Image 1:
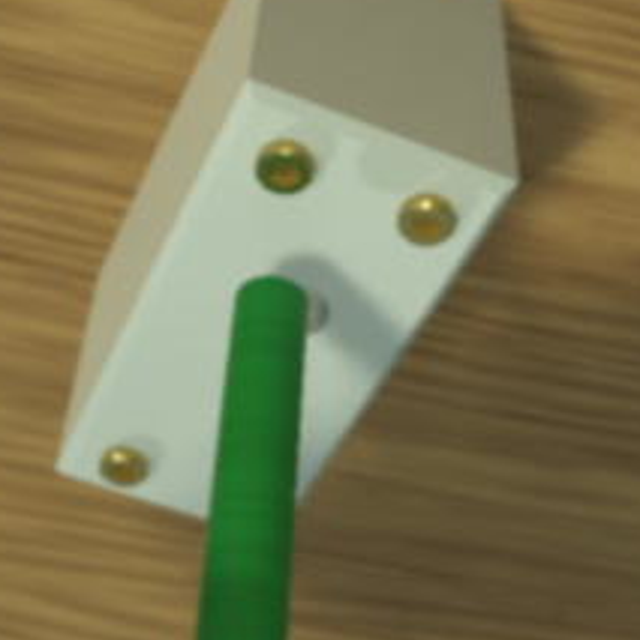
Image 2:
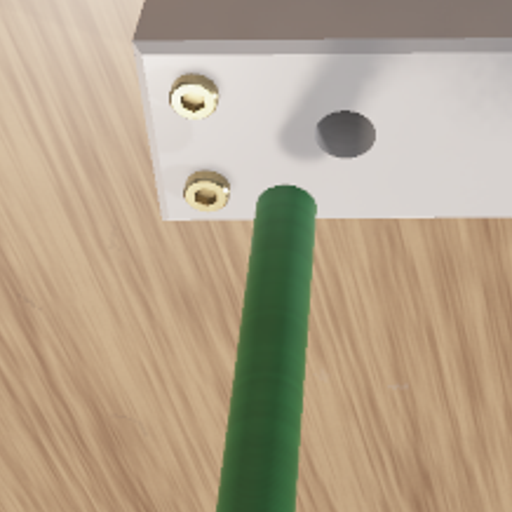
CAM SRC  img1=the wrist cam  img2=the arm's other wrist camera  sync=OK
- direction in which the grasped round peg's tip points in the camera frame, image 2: [-0.01, -0.59, 0.80]
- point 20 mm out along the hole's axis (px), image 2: (338, 281)
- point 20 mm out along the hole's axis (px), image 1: (279, 493)
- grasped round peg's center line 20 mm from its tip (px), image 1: (252, 499)
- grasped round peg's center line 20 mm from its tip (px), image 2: (270, 370)
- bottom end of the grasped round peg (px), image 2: (286, 207)
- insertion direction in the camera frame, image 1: [-0.01, -0.59, 0.80]
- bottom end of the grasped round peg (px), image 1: (271, 303)
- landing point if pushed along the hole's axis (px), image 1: (276, 251)
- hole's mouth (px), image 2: (345, 134)
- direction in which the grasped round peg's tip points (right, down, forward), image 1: [-0.01, -0.59, 0.80]
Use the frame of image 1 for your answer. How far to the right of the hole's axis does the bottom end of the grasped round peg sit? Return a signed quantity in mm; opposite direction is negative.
-1.9
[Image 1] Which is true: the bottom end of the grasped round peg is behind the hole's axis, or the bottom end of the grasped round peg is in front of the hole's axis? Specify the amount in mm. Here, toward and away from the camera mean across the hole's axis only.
6.6 mm in front
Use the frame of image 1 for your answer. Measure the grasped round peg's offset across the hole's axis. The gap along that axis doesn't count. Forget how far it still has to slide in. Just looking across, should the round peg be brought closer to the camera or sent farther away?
farther away
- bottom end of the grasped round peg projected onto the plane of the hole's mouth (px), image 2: (290, 165)
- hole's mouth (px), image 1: (293, 312)
